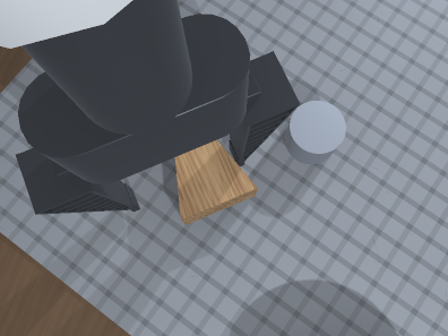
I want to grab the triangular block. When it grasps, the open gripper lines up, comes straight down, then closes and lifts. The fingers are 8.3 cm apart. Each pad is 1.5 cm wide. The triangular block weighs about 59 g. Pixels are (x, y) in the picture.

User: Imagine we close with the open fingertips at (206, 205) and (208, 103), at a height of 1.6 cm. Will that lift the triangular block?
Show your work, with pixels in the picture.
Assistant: Way in: a finger hits the triangular block at (193, 202).
Answer: No
